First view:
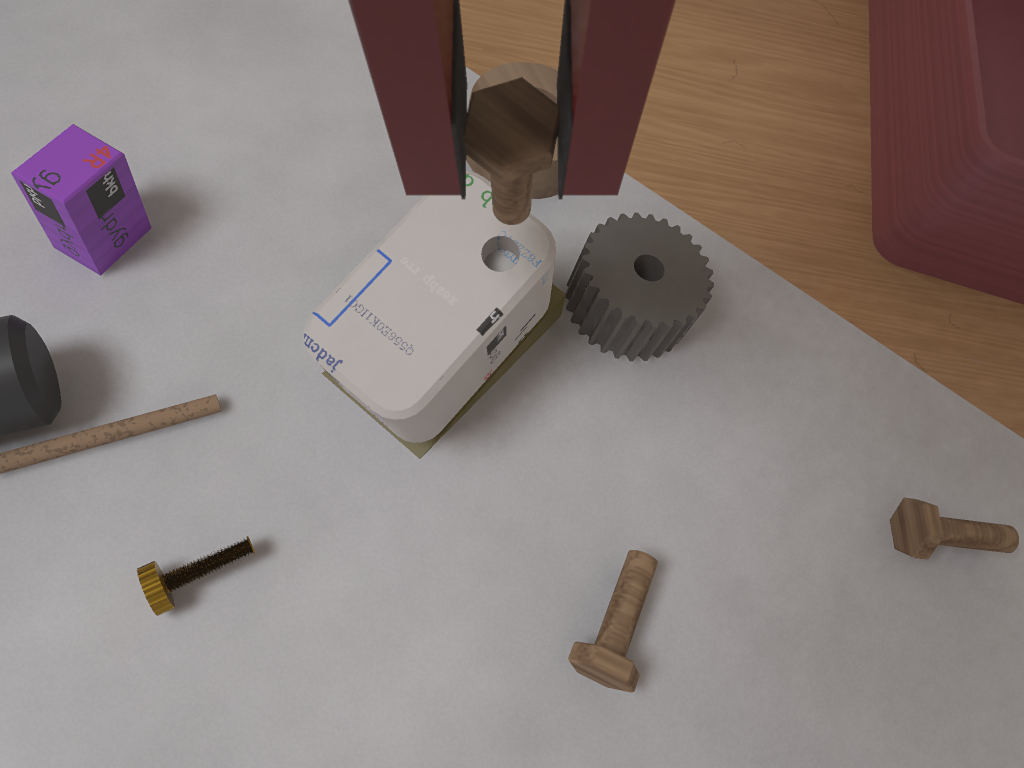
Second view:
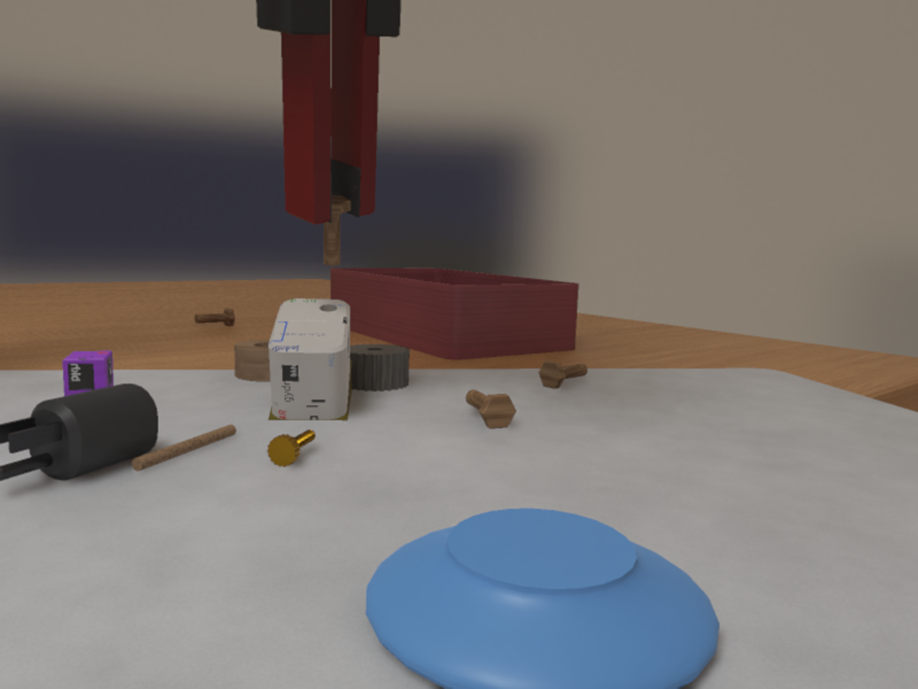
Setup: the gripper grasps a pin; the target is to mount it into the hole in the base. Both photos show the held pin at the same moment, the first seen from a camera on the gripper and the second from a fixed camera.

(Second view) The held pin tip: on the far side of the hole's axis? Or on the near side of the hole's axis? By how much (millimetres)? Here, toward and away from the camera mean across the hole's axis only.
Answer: 2.1 mm to the far side
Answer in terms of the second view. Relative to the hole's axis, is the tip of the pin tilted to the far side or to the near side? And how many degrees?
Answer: 0 degrees
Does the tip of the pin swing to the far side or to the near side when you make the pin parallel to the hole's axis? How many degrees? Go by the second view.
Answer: 0 degrees
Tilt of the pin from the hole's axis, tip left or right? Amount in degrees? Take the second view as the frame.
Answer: 1 degree left
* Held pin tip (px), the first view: (511, 207)
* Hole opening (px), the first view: (500, 253)
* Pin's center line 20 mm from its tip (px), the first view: (511, 159)
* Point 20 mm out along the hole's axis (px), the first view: (498, 217)
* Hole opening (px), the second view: (328, 308)
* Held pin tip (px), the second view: (331, 262)
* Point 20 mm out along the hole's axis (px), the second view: (327, 271)
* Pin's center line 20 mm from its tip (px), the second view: (332, 224)
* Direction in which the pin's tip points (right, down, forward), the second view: [-0.08, 0.90, 0.44]
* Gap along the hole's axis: 23.9 mm
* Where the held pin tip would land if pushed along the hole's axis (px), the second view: (332, 306)
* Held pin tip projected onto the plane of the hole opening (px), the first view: (512, 251)
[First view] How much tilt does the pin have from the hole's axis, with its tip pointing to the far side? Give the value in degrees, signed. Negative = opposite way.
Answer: 1
